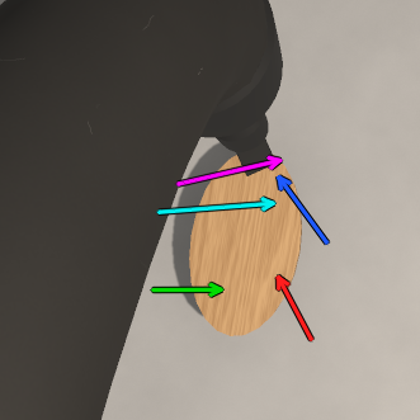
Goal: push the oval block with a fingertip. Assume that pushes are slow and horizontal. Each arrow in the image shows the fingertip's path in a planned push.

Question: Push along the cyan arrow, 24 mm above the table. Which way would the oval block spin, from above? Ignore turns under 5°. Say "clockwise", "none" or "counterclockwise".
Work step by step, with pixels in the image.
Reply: The push goes from [159, 212] to [273, 203].
In the image, it goes mostly right.
The center of mass is at [247, 242].
The push's line passes above the center of mass.
Pushing right, above the center of mass, turns it clockwise.
Answer: clockwise
